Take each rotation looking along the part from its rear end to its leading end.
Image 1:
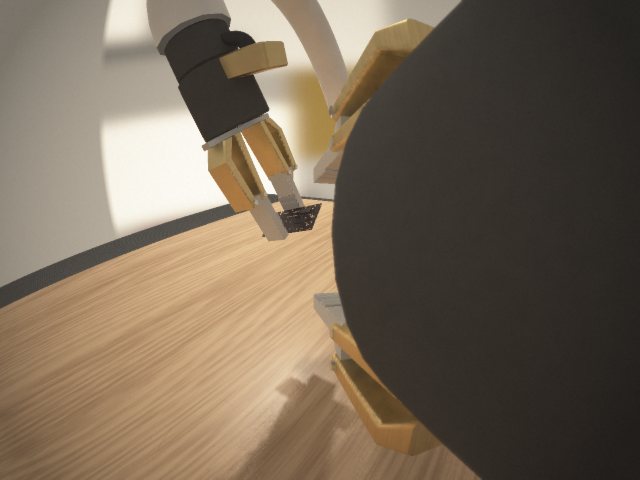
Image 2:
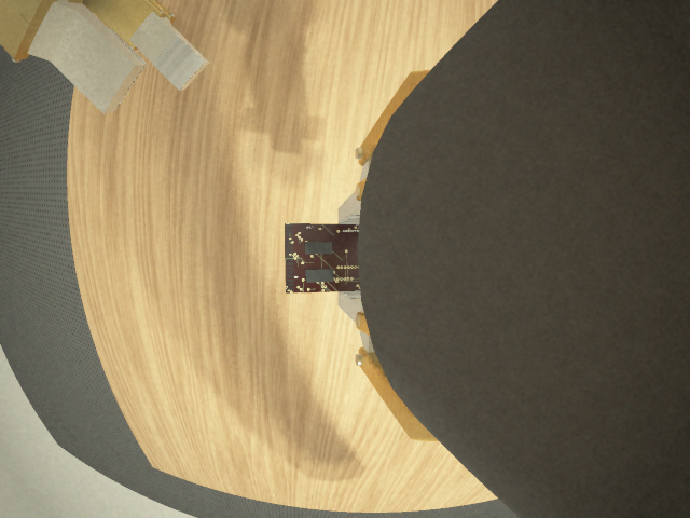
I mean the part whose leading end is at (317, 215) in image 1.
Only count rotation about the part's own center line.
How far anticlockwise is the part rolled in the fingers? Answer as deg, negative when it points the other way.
-13
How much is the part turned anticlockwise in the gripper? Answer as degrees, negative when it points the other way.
-13
